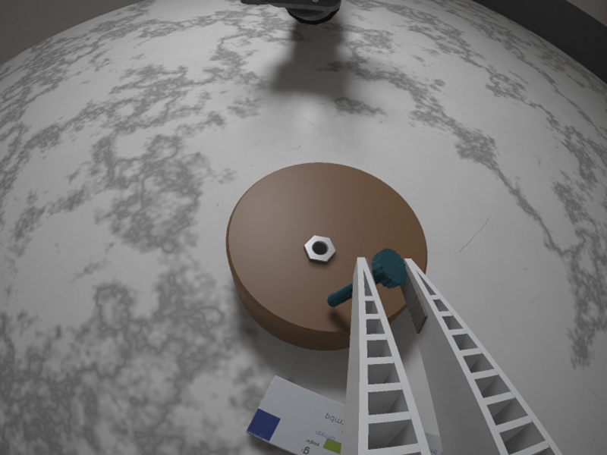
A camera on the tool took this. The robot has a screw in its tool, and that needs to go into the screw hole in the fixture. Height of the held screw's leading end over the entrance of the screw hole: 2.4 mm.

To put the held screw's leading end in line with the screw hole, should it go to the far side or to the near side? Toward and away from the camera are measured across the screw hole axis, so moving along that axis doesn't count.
Far side
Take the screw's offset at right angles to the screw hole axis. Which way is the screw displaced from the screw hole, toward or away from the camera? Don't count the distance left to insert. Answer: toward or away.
toward
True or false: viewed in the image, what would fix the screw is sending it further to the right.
False
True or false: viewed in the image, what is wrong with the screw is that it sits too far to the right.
True
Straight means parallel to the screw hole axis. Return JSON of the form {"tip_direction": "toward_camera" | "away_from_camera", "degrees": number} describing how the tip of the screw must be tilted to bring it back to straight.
{"tip_direction": "away_from_camera", "degrees": 9}
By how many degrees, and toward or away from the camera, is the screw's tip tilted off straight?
9 degrees, toward the camera.
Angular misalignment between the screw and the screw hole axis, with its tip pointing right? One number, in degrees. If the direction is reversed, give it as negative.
-26
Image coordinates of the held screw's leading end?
[331, 301]
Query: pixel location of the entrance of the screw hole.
[320, 247]
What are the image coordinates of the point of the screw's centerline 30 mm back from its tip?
[378, 274]
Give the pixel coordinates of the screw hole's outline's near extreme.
[318, 253]
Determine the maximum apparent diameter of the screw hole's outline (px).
14 px
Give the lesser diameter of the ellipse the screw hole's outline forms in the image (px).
12 px
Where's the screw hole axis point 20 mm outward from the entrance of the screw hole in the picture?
[325, 224]
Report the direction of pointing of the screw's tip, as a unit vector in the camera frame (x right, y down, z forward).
[-0.53, 0.49, 0.69]
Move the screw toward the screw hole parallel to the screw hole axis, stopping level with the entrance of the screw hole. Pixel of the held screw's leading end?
[330, 303]
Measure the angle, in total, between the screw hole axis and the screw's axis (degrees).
28°
